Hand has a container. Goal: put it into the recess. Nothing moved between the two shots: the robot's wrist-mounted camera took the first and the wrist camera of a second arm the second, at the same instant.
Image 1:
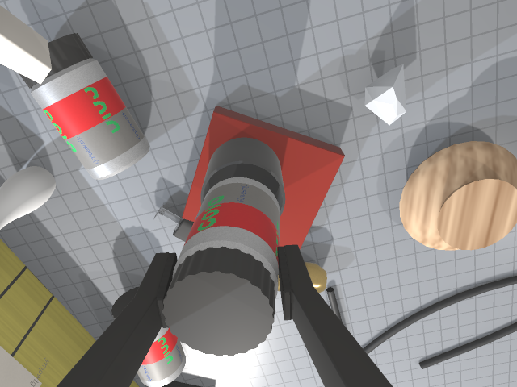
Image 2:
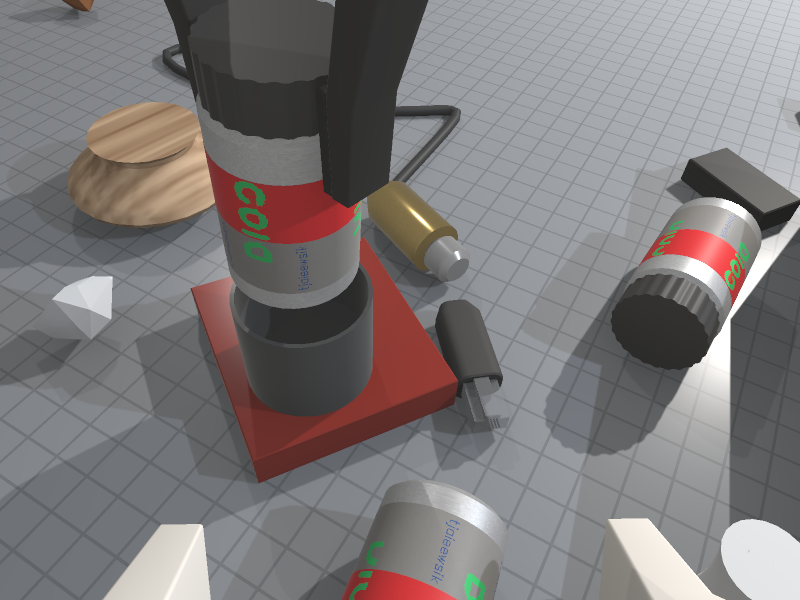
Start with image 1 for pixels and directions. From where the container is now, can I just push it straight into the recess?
No. Swing the container's back end 4° right, pivoting on its leading end. Move the container 1.3 mm farther from the camera. Then push it straight in.
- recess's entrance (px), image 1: [243, 200]
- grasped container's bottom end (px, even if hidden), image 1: [241, 210]
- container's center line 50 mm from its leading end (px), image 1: [225, 283]
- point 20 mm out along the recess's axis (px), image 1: [241, 221]
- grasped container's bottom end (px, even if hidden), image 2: [295, 262]
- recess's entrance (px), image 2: [302, 291]
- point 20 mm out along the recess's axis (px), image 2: [295, 240]
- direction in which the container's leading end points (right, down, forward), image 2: [-0.08, 0.63, 0.78]
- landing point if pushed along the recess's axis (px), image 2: [299, 294]
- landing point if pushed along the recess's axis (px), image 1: [242, 197]
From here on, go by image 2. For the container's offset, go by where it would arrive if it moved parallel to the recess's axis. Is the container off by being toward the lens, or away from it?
Toward the lens, 1.0 mm.
